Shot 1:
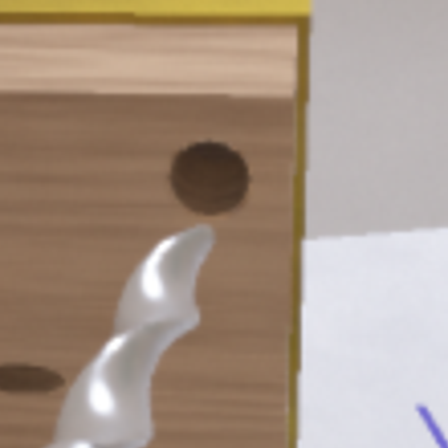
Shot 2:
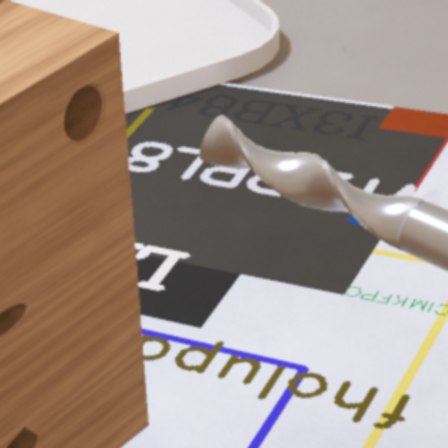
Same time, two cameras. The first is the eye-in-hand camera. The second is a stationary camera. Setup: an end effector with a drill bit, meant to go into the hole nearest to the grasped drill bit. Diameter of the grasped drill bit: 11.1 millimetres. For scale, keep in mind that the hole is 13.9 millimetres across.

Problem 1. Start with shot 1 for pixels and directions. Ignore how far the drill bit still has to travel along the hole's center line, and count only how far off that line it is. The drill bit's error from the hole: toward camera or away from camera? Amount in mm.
Toward camera, 5.2 mm.
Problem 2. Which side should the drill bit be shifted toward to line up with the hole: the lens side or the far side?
the far side
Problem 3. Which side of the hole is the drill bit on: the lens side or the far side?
the lens side
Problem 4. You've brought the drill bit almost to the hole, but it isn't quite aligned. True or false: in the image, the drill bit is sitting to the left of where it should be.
True
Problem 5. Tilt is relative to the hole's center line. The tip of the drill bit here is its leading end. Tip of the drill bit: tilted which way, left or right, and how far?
6° to the right
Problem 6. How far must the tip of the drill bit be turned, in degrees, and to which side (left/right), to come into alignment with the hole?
6 degrees, left
